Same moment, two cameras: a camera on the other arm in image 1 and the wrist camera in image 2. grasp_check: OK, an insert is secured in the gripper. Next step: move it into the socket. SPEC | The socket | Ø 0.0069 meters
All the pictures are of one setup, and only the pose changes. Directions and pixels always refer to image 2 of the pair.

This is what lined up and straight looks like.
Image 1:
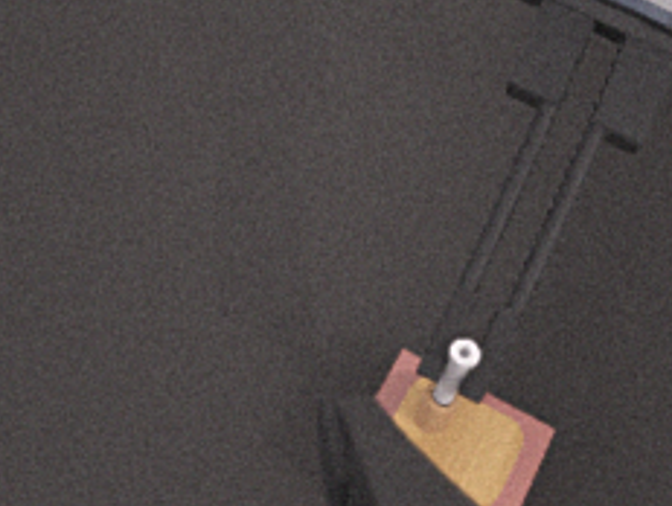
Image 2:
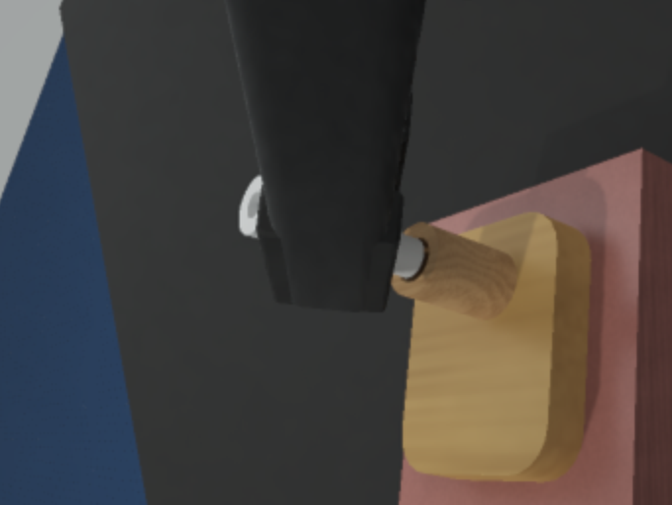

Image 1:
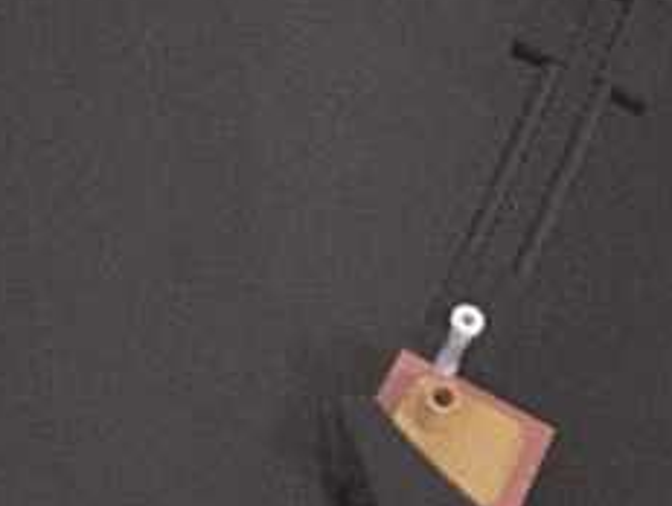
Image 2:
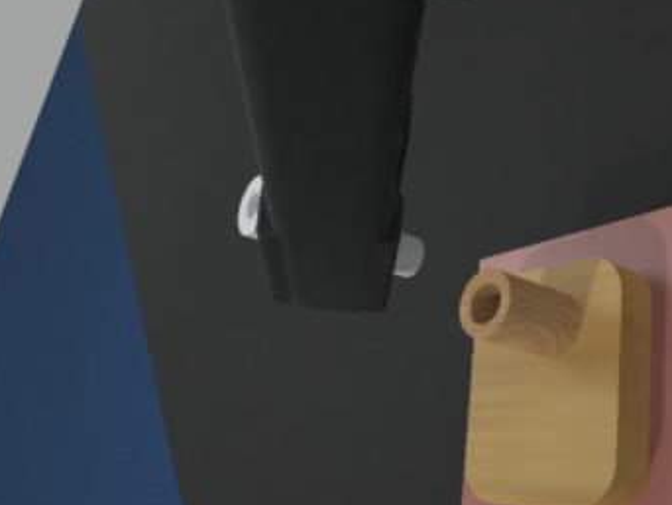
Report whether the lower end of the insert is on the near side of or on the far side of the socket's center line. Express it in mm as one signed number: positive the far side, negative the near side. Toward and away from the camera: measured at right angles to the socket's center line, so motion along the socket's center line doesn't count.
1

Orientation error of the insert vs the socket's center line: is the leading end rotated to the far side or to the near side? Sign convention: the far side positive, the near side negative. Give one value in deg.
0

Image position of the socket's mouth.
(484, 302)

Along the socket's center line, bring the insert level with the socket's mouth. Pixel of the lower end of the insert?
(486, 283)

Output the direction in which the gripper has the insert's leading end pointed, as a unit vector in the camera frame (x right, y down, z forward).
[0.83, 0.22, 0.51]

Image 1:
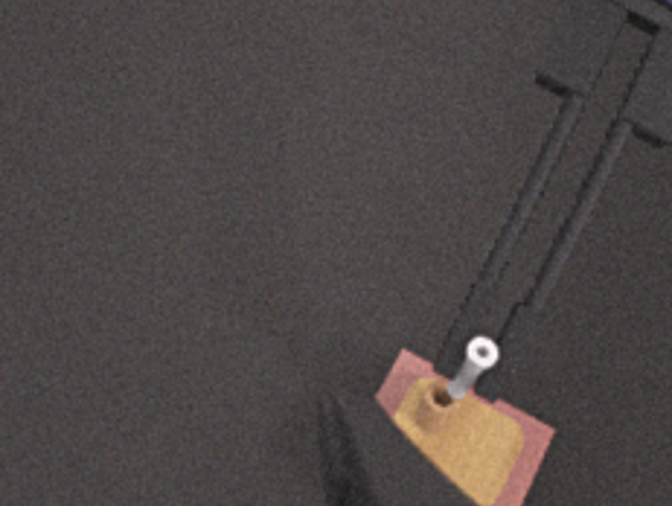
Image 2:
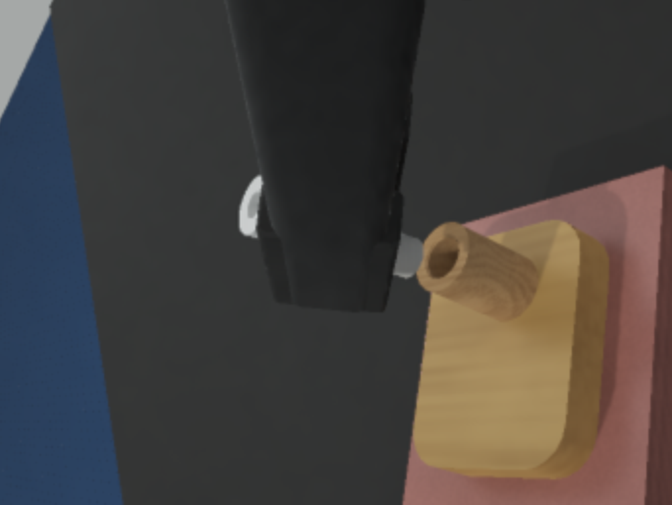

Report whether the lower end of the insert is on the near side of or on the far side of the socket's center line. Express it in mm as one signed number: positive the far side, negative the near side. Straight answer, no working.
-2

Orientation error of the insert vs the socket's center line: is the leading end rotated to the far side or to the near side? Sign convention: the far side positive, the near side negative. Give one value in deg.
-2

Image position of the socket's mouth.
(442, 256)

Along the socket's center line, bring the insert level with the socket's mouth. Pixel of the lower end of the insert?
(442, 272)

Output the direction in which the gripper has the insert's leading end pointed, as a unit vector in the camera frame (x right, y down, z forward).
[0.82, 0.23, 0.52]

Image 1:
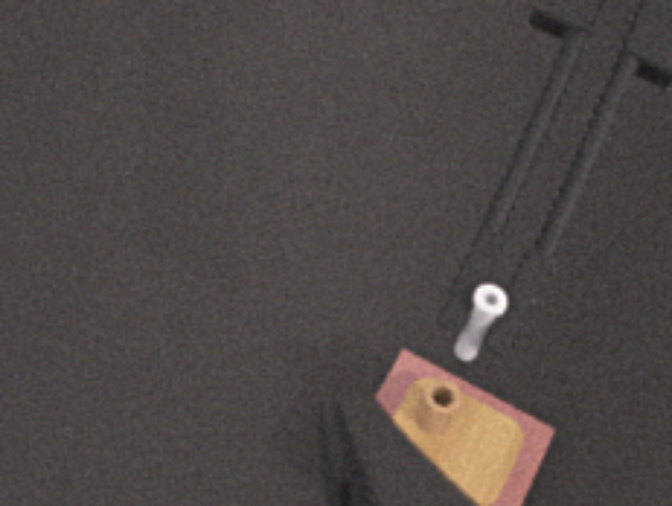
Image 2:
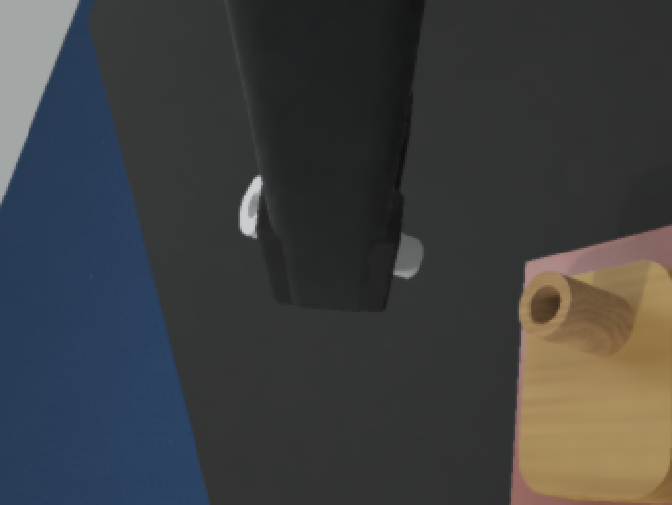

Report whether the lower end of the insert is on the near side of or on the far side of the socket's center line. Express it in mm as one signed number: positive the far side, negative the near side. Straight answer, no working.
0

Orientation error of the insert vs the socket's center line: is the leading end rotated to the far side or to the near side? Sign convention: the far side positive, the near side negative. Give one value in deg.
0

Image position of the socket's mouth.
(543, 303)

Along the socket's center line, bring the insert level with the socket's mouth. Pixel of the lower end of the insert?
(542, 303)

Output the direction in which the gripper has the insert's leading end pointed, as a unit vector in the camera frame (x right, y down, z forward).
[0.82, 0.23, 0.52]

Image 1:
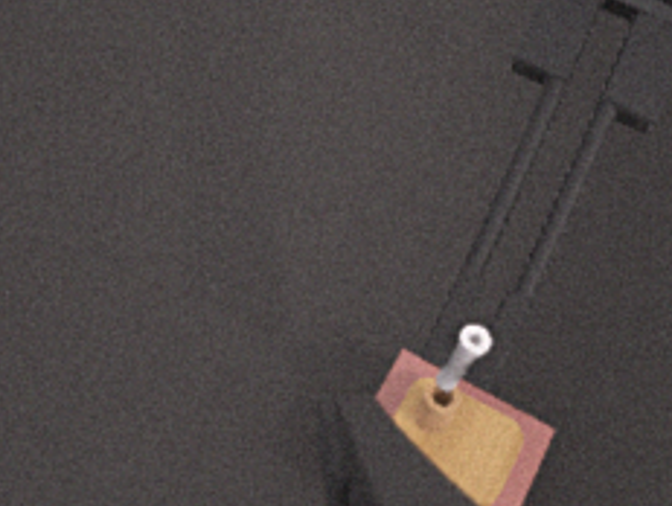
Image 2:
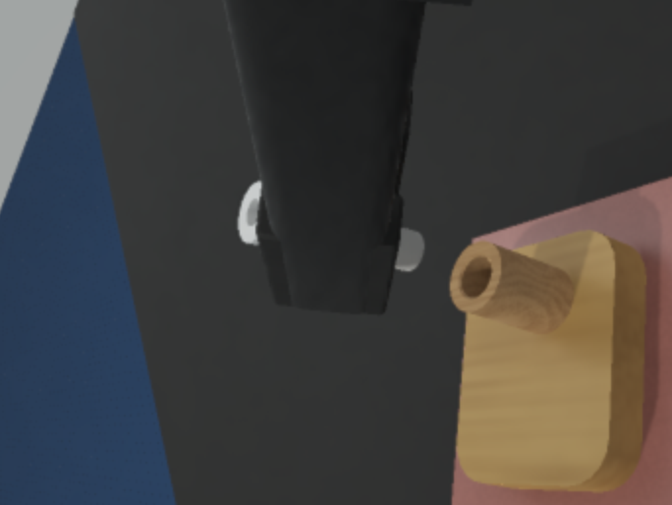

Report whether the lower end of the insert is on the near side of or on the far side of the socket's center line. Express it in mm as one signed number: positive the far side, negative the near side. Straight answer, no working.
2

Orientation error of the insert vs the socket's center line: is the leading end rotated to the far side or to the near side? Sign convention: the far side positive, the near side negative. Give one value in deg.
2

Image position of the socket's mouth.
(474, 276)

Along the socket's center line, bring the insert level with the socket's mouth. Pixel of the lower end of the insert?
(468, 270)

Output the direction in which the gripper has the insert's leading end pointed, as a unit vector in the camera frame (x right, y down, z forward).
[0.83, 0.15, 0.54]
